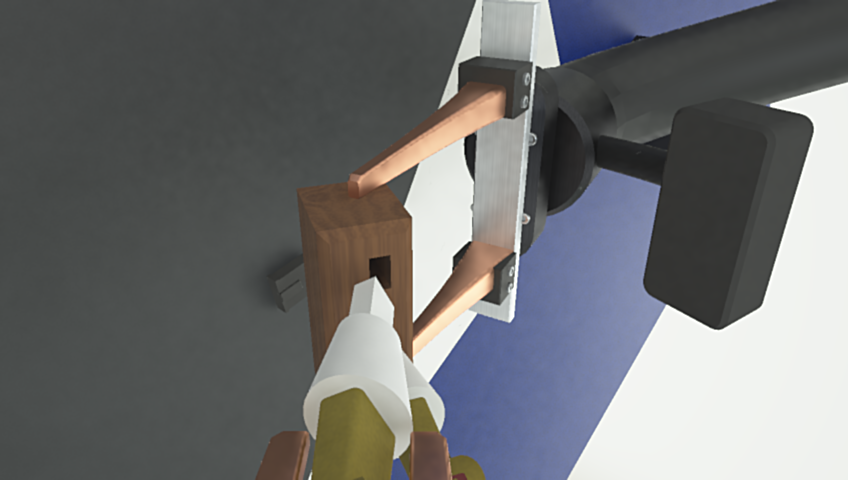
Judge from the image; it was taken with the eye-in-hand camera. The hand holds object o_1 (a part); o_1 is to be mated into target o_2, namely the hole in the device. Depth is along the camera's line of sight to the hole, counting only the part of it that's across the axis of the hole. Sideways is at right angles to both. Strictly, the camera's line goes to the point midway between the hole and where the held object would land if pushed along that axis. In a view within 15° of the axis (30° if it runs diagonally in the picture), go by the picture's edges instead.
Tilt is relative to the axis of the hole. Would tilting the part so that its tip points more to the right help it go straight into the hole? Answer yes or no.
no
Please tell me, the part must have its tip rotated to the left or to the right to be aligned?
To the left.
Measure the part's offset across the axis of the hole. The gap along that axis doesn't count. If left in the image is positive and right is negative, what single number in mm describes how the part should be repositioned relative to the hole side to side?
-3.4 mm
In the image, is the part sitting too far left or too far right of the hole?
Left
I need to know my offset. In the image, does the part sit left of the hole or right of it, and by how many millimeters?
Left of it, 3.4 mm
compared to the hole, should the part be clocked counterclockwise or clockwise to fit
clockwise
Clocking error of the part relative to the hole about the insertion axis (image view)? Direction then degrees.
CCW 26 deg
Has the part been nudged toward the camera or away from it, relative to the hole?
Toward it
